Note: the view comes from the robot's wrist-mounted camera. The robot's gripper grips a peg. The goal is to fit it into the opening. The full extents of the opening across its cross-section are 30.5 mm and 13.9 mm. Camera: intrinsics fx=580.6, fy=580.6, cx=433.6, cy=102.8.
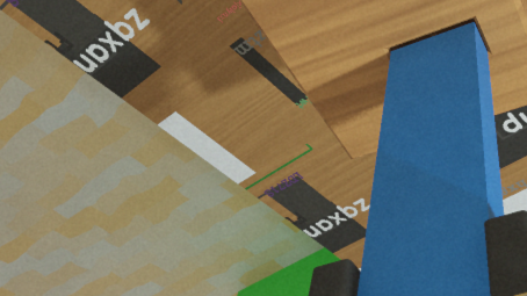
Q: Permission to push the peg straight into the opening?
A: Yes. It's lined up and straight, so push it straight in.

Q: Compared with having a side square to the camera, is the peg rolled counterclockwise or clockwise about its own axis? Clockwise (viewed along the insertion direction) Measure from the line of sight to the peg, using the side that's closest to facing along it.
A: Counterclockwise

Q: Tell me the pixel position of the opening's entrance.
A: [437, 51]

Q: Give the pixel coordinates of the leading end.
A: [439, 52]

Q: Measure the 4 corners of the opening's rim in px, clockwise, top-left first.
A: [387, 50], [473, 19], [488, 53], [404, 81]

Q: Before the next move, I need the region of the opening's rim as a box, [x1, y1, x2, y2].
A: [387, 19, 488, 81]

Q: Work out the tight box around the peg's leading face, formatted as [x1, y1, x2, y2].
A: [390, 21, 487, 80]

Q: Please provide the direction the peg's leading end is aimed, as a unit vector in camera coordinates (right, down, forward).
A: [0.02, -0.62, 0.79]

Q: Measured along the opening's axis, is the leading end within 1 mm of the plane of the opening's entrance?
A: Yes

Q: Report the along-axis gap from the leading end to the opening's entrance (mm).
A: 0 mm

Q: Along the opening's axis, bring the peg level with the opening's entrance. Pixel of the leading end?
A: [439, 51]
